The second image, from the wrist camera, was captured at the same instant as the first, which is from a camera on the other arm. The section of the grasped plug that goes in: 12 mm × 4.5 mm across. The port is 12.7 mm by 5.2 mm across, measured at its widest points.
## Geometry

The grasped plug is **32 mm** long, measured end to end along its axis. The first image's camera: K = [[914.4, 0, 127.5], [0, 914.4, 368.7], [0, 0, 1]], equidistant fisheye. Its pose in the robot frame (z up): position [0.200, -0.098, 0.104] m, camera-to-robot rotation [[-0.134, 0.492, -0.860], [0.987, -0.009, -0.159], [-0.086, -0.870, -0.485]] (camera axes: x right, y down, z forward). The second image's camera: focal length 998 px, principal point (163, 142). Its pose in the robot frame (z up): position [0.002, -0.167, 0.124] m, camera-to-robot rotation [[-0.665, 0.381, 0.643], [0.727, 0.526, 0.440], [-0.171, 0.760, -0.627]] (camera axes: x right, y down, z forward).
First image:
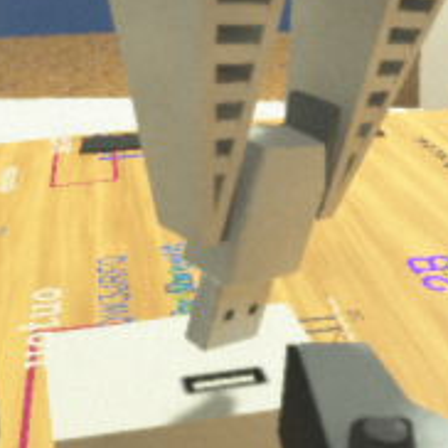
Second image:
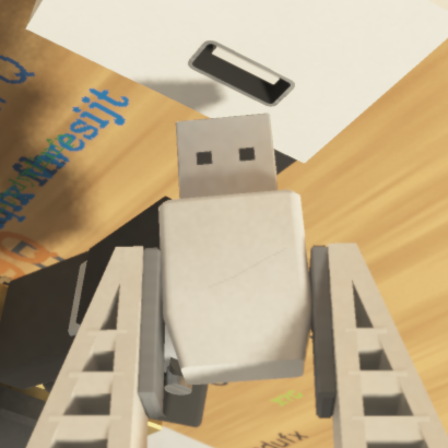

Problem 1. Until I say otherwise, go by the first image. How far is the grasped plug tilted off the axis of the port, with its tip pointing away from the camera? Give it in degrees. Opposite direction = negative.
1

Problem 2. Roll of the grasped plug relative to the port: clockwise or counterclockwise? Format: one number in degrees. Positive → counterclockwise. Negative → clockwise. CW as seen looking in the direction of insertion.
33

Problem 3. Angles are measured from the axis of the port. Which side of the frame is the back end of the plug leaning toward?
Right

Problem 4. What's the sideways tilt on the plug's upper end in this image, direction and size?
Right, 16°

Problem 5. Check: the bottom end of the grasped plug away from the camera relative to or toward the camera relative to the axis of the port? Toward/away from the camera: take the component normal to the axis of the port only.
Toward

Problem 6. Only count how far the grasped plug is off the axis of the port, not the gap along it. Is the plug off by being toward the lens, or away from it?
Toward the lens, 1.6 mm.

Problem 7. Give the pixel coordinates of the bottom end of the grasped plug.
(220, 338)

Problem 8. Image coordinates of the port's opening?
(224, 380)

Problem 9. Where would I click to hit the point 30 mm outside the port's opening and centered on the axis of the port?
(216, 196)

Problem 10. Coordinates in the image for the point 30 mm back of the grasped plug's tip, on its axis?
(273, 150)

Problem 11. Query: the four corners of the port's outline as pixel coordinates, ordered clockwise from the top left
(181, 377), (260, 366), (268, 382), (187, 394)

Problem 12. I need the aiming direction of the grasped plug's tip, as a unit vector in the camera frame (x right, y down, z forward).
[-0.20, 0.84, 0.51]

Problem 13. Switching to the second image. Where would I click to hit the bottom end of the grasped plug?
(223, 124)

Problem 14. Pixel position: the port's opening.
(241, 74)

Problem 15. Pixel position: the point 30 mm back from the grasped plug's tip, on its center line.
(241, 354)

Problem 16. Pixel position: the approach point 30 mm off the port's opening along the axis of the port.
(209, 263)

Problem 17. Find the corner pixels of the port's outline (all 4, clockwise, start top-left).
(209, 41), (292, 83), (271, 105), (190, 64)

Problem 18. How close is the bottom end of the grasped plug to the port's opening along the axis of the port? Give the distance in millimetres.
8.2 mm

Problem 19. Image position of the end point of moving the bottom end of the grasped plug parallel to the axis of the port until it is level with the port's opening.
(231, 78)

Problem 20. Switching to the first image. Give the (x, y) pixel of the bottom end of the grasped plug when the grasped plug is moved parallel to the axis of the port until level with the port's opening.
(222, 385)

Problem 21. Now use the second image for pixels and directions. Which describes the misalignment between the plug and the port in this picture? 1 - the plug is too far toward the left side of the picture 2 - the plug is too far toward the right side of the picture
1

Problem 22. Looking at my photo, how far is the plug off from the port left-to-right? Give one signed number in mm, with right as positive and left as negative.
-1.2 mm

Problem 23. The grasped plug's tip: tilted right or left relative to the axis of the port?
Left
